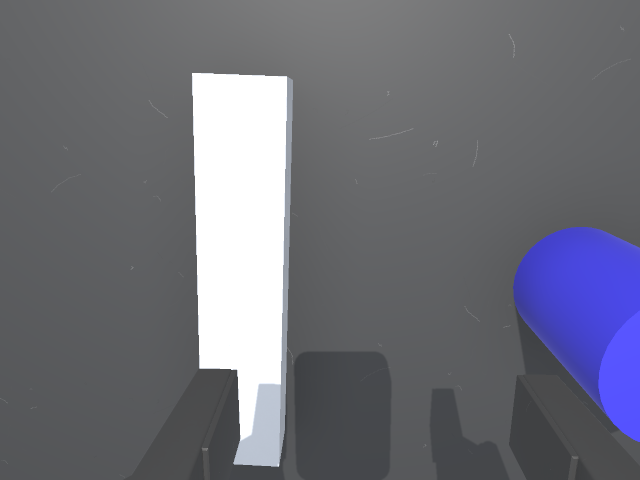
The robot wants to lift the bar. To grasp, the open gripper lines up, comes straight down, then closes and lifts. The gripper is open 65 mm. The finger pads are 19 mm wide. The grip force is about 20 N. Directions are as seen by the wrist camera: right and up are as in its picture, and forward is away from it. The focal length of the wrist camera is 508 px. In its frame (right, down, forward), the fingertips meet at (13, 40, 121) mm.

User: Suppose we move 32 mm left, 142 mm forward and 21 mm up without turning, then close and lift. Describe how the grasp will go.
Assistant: A finger hits the bar on the way in.

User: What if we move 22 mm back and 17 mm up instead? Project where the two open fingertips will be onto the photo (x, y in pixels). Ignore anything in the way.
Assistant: (220, 353) and (553, 359)

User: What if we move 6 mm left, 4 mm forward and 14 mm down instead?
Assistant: (218, 455) and (482, 461)

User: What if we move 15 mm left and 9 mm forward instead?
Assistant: (185, 392) and (439, 397)
